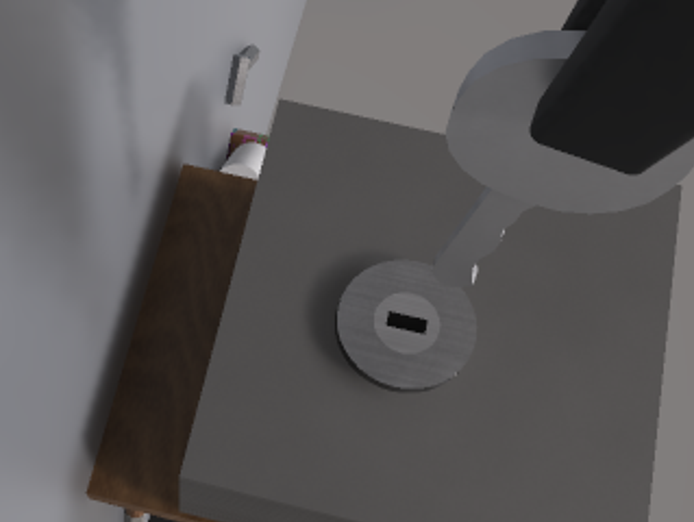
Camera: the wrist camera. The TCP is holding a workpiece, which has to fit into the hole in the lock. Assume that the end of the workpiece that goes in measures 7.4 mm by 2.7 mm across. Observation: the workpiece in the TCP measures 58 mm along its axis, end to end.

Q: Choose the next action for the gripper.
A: Swing the workpiece's tail end 3.7° toward the top of the picture, pivoting on its tip. Turn it 6.4° counterclockwise, as seen from its tail end. Move the workpiece 0.8 mm right and 4.7 mm toward the top of the picture. Then guide it straight in.

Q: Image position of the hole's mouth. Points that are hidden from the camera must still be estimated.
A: [406, 322]

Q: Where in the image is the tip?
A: [448, 278]

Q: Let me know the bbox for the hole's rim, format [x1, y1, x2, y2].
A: [385, 311, 427, 334]

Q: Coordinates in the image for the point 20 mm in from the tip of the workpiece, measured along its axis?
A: [492, 224]

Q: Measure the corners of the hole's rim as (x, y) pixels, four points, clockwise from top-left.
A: [388, 311], [427, 320], [425, 334], [385, 325]

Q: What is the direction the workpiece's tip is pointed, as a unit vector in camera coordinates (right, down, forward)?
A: [-0.02, 0.23, 0.97]

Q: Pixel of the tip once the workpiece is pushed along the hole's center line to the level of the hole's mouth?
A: [404, 344]

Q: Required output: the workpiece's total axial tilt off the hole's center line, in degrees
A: 3.9°
